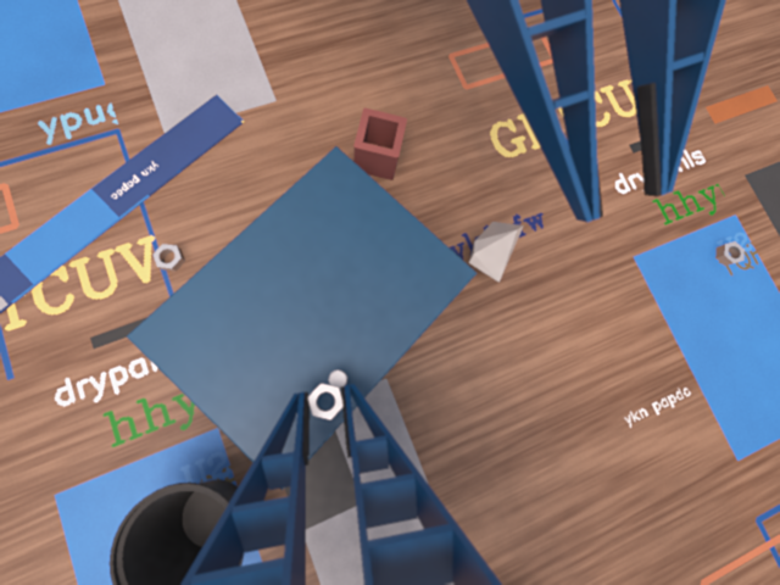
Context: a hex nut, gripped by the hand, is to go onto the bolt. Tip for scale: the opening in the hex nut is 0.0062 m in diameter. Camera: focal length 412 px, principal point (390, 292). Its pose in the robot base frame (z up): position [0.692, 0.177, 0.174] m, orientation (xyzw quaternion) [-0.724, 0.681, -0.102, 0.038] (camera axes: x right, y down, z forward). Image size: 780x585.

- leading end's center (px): (327, 400)
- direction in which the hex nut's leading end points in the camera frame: [-0.07, 0.19, 0.98]

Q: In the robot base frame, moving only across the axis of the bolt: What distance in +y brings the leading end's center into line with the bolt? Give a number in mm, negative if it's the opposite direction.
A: -3

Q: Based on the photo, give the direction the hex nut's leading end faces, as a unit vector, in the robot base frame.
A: [0.00, -0.02, -1.00]
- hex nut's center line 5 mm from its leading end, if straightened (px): (326, 401)
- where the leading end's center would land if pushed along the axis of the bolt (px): (327, 400)
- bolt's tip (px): (337, 379)
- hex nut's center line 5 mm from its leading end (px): (325, 401)

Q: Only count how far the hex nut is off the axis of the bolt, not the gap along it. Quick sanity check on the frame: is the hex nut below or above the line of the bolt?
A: Below

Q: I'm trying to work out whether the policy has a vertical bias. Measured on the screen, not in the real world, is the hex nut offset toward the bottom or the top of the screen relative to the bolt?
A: Bottom

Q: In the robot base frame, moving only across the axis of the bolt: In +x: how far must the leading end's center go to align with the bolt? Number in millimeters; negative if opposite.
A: 7
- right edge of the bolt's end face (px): (346, 379)
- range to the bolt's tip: 13.9 cm
